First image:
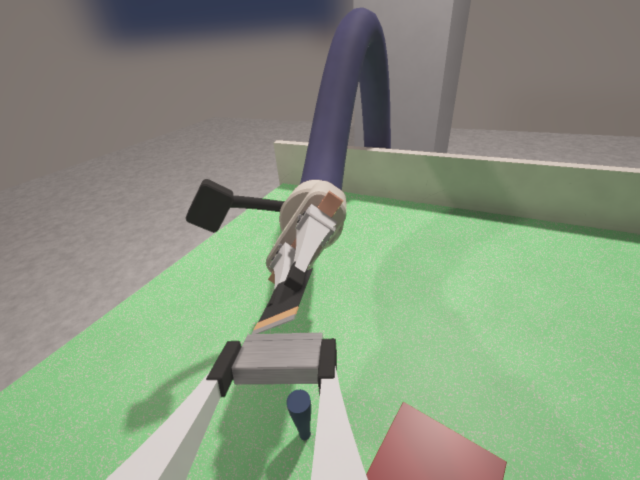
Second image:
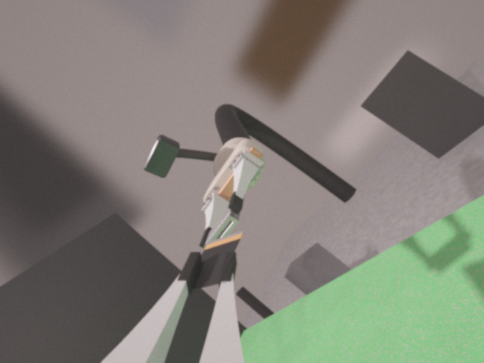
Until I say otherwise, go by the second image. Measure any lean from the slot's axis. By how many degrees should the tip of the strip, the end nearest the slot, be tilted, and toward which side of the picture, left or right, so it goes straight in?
11° to the left
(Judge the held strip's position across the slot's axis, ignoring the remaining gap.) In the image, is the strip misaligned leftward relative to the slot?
No
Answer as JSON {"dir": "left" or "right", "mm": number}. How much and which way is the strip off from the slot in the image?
{"dir": "right", "mm": 4.5}
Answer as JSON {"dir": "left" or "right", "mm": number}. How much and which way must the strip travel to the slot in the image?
{"dir": "left", "mm": 4.5}
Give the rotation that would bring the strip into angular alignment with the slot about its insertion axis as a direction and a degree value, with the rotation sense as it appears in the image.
anticlockwise 27 deg
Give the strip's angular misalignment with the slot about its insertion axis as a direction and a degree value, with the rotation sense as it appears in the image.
clockwise 27 deg
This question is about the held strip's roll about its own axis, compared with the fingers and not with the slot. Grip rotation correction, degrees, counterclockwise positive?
-24°
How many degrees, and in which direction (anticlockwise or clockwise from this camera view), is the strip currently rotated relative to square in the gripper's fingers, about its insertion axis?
24°, anticlockwise
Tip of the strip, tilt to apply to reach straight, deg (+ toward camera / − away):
-4°
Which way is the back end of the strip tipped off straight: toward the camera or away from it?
The back end is tipped away from the camera.
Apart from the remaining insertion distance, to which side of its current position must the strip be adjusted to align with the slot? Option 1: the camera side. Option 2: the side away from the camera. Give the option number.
2
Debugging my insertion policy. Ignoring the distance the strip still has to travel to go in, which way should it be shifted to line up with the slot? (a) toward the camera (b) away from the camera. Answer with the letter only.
b
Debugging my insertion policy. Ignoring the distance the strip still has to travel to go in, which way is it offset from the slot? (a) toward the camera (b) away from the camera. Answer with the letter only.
a
